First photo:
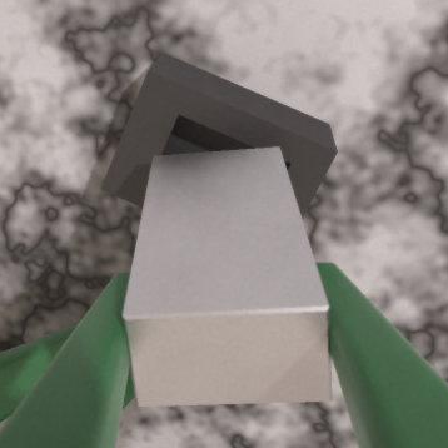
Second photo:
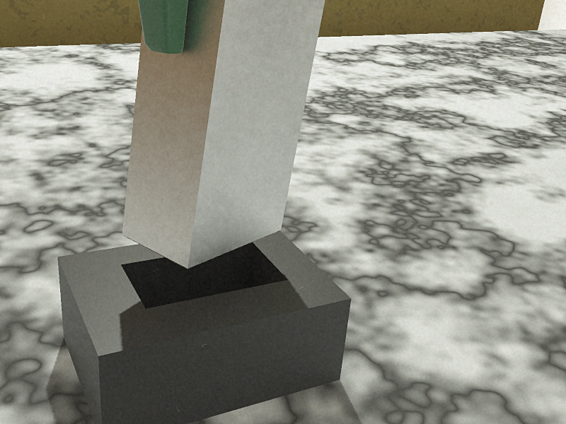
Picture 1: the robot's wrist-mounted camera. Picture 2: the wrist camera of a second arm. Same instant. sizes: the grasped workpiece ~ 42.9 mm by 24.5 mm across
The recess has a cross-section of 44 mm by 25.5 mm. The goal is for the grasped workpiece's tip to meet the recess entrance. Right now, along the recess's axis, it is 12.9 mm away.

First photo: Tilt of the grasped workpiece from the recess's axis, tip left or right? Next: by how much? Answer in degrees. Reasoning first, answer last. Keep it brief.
Tip at [218, 183]
50 mm back along its center line: [223, 272]
If it were straight, that would be at [202, 264]
The difference has a component of 21.9 px right
At about 3.84 px/mm, that's 21.9 / 3.84 = 5.7 mm
Its tail end leans asin(5.7 / 50) = 7° that way, so its tip points left
Final answer: Left, 7 degrees
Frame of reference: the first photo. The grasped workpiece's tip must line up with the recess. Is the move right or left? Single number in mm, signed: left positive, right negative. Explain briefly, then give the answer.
Tip at [218, 183], recess at [220, 168]
Gap along the axis ≈ 12.9 mm
Pushed straight in, it lands at [221, 168]
Its miss has a component of 0.8 px right
Scale that way ≈ 2.74 px/mm
Offset = 0.8 / 2.74 = 0.3 mm
Final answer: 0.3
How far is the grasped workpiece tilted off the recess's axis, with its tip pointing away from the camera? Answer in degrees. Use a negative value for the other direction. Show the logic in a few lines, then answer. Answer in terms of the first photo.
Tip at [218, 183]
50 mm back along its center line: [223, 272]
If it were straight, that would be at [202, 264]
The difference has a component of 3.4 px away from the camera
At about 3.31 px/mm, that's 3.4 / 3.31 = 1.0 mm
Its tail end leans asin(1.0 / 50) = 1° that way, so its tip points towards the camera
Final answer: -1
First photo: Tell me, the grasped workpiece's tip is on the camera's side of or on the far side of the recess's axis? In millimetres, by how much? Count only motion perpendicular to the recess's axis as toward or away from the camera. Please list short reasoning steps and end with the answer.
The first photo: tip at [218, 183], recess at [220, 168]
The second photo: tip at [205, 233], recess at [204, 272]
Let g be the gap along the axis, d the offset away from the first photo's camera, and s the offset to the right in the first photo
s ≈ 0.3 mm
In the first photo it looks 5.1 mm out along the axis: 0.41 g + 0.91 d = 5.1
In the second photo it looks 11.2 mm out along the axis: 0.86 g - 0.42 d + 0.29 s = 11.2
Solving: g = 12.8 mm, d = -0.2 mm
Final answer: Camera's side, 0.2 mm
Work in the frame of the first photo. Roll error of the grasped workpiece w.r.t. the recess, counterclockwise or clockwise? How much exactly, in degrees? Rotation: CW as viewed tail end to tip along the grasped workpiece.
Counterclockwise, 28 degrees
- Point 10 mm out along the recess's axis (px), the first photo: [218, 179]
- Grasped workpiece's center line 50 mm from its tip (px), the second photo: [230, 65]
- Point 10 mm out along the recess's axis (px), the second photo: [205, 243]
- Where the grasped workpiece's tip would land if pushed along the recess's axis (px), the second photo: [204, 271]
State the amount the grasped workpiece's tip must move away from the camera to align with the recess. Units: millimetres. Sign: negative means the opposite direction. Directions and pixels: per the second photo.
-0.3
